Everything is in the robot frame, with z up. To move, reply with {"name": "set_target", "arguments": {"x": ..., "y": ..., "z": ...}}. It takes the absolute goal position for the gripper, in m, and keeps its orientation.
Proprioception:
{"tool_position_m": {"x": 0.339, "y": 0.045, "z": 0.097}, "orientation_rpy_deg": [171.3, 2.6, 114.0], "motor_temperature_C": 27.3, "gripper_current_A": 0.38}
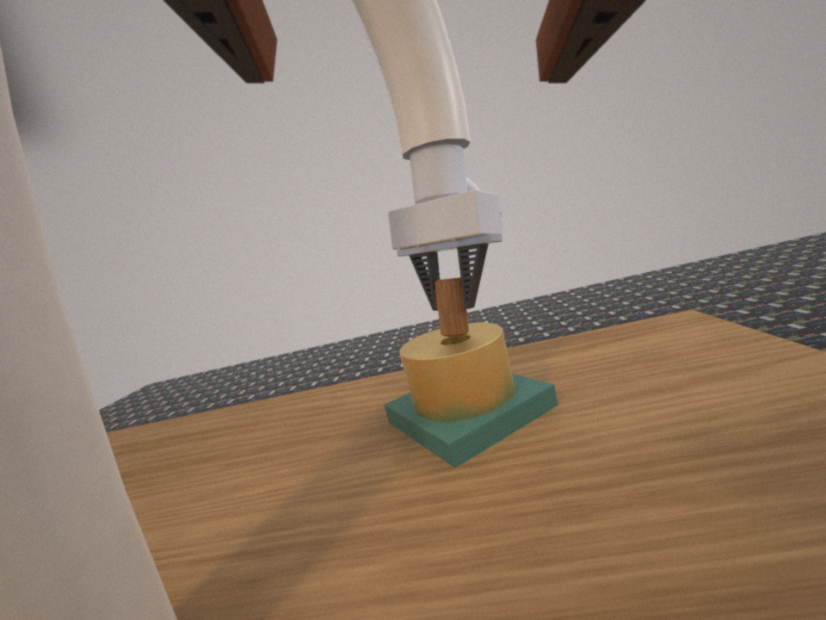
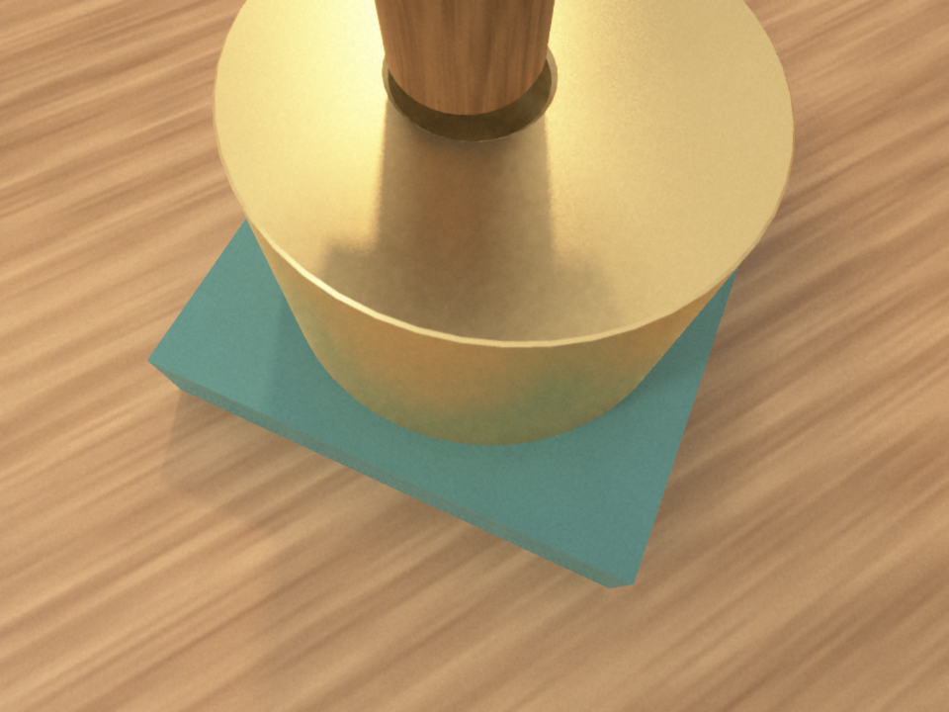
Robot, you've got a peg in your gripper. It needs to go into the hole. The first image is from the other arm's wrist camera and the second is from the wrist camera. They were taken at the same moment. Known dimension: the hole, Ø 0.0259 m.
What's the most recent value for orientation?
[171.3, 2.6, 114.0]
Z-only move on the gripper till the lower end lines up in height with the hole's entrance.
{"name": "set_target", "arguments": {"x": 0.339, "y": 0.045, "z": 0.093}}
